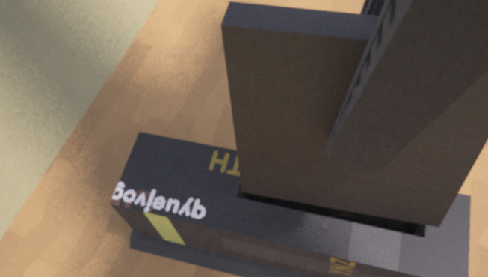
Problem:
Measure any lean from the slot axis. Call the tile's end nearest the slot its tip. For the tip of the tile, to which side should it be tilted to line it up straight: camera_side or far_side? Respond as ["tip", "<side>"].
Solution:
["tip", "far_side"]
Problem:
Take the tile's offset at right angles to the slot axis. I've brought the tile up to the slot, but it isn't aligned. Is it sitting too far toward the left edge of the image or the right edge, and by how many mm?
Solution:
The right edge, 2.2 mm
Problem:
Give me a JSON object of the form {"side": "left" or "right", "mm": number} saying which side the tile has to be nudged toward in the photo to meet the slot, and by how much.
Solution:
{"side": "left", "mm": 2.2}
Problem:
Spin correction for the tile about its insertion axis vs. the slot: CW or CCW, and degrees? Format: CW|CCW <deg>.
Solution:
CW 2
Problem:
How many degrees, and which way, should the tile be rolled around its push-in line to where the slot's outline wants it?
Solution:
2° clockwise.
